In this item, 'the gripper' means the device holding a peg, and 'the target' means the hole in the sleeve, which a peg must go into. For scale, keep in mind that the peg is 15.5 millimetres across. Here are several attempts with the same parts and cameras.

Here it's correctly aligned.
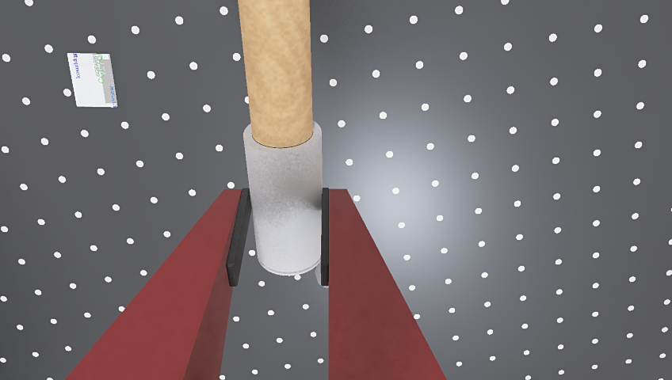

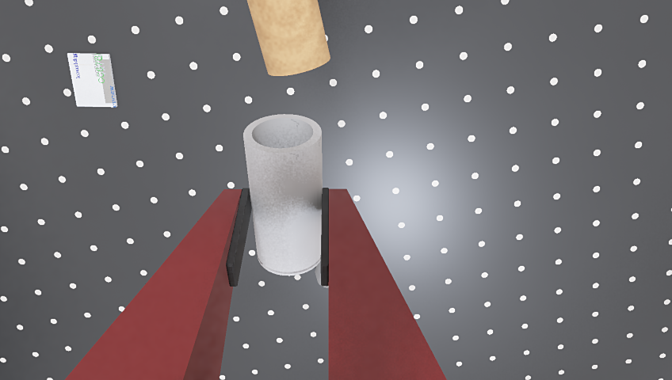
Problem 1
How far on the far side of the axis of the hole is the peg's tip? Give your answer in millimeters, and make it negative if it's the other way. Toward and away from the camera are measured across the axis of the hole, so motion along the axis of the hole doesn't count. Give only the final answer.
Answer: 2.3

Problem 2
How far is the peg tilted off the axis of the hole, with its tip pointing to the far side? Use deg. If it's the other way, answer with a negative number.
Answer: -8.6

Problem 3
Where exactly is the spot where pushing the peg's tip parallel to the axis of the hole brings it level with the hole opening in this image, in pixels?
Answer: [301, 127]

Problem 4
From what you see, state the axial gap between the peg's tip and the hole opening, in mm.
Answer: 17.1 mm

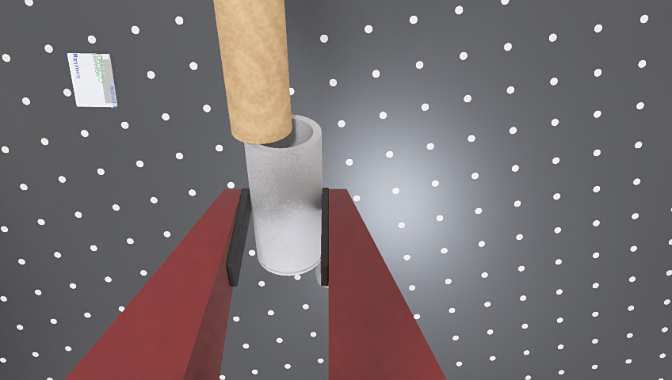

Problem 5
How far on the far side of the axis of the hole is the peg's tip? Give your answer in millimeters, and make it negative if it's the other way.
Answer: 1.8

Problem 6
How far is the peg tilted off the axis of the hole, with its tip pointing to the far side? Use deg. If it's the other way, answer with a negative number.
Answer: -1.4

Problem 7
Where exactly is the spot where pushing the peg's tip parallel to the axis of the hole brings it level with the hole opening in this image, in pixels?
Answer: [262, 130]

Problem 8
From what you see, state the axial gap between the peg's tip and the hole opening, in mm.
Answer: 0.3 mm

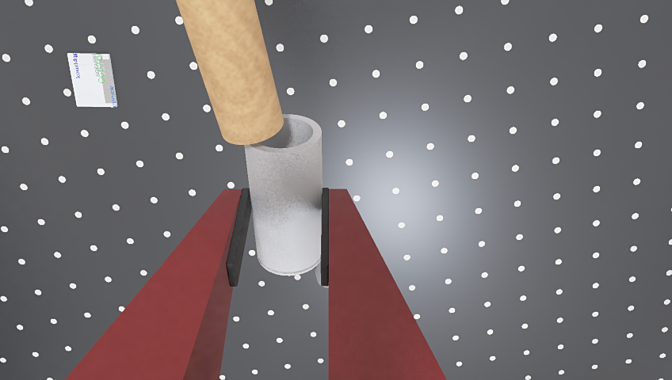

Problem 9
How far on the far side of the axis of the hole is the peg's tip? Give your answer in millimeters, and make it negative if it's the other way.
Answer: -2.5

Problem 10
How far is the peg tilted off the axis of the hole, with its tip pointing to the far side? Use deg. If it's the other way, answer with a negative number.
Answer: 2.1

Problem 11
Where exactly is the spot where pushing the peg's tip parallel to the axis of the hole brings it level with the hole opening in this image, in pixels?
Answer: [254, 139]

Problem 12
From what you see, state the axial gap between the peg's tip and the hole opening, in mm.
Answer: 3.6 mm

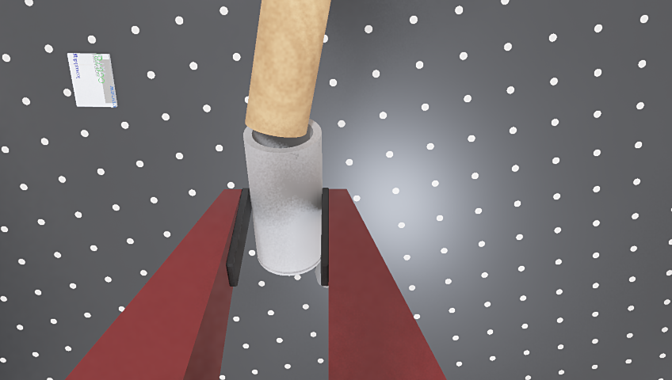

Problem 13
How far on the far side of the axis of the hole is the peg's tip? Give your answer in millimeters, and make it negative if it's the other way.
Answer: -1.5

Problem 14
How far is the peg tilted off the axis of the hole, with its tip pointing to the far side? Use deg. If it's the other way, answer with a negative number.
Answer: -12.1

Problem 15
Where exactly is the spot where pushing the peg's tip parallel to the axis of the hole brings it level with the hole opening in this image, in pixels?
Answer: [276, 135]

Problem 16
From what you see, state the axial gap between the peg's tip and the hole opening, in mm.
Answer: 2.5 mm

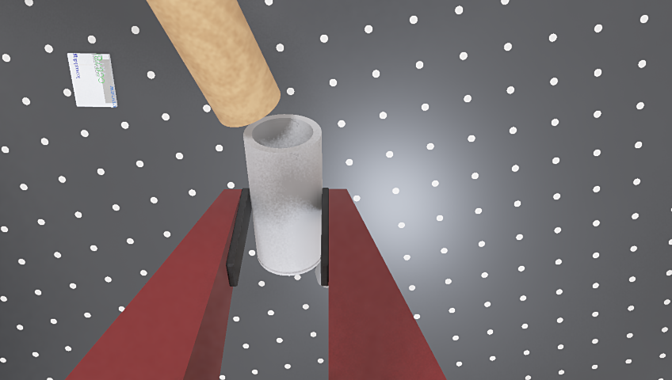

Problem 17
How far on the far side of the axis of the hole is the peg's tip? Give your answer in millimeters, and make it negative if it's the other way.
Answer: -6.9

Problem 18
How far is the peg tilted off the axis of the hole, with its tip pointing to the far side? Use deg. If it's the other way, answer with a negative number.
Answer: 6.8

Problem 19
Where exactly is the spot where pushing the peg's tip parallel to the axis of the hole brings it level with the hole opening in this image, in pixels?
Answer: [253, 148]

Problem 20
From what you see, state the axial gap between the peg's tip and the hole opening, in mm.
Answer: 11.8 mm
